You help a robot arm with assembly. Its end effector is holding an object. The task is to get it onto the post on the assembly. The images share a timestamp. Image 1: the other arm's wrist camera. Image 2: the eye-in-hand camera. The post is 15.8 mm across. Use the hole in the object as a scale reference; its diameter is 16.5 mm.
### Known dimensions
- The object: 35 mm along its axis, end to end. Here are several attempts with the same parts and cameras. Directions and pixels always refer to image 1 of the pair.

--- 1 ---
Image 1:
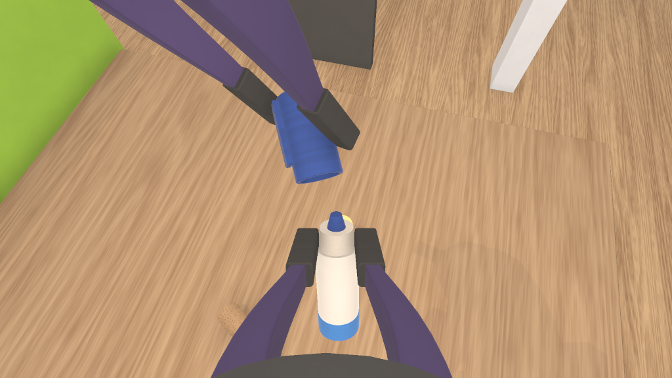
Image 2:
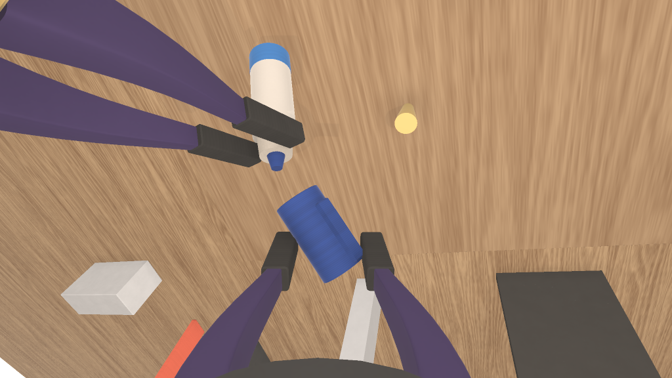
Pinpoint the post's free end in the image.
(336, 214)

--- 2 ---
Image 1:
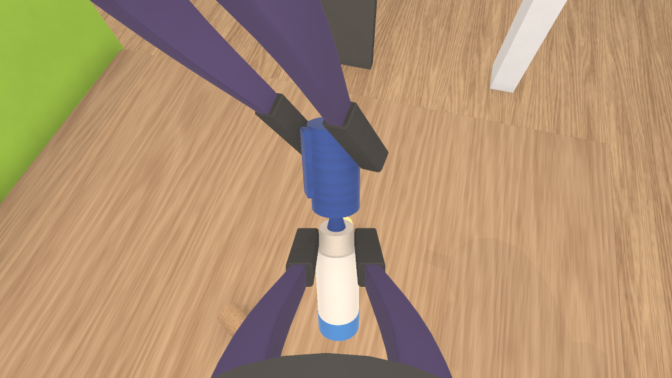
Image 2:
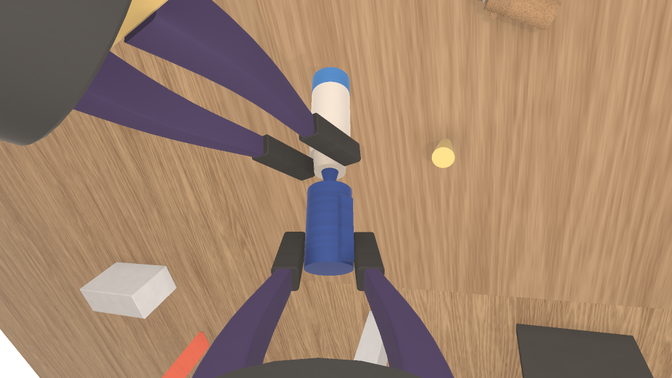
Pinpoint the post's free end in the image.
(336, 214)

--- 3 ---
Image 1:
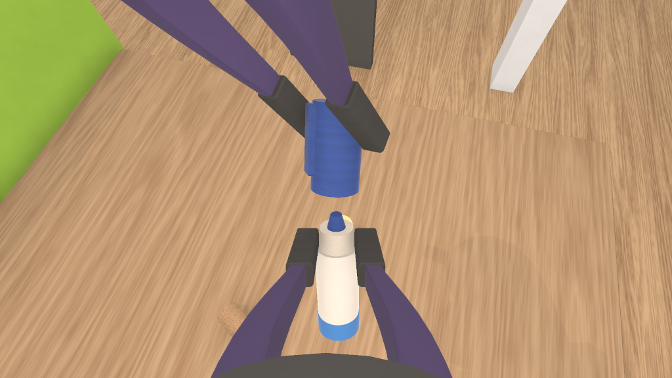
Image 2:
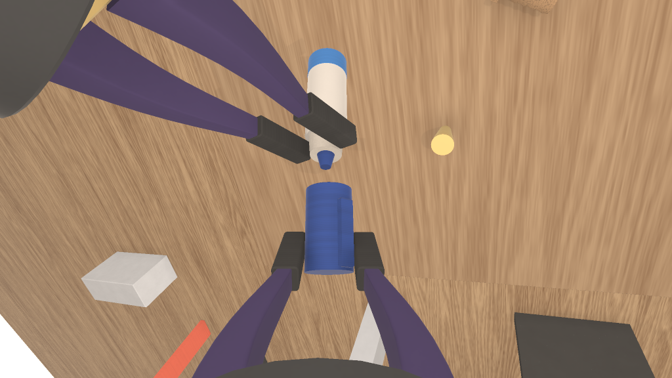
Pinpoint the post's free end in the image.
(336, 214)

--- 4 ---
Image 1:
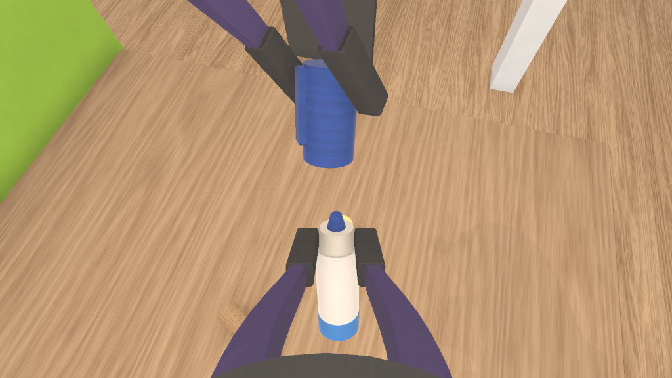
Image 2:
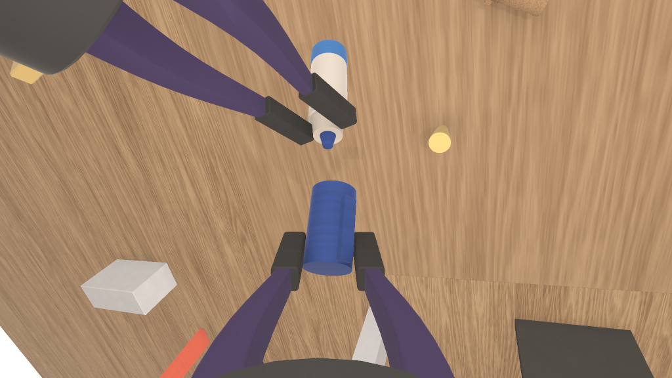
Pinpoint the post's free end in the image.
(336, 214)

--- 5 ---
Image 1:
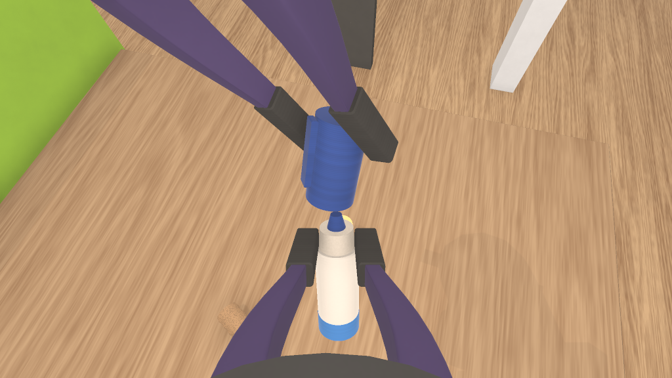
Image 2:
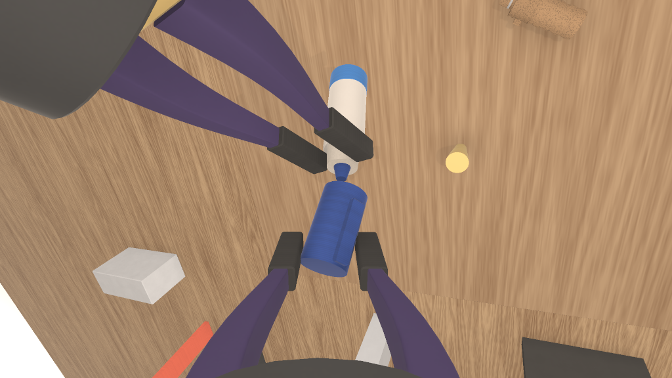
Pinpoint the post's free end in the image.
(336, 214)

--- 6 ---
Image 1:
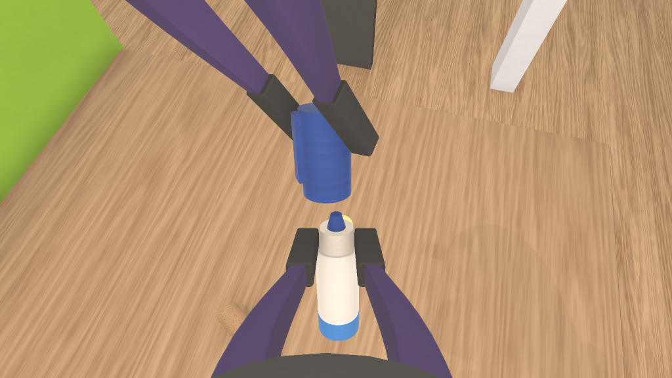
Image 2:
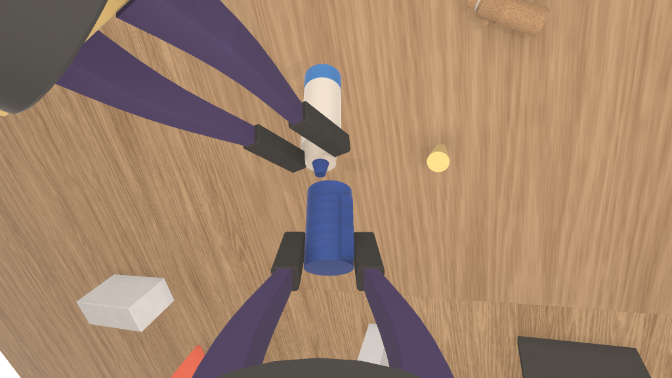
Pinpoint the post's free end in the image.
(336, 214)
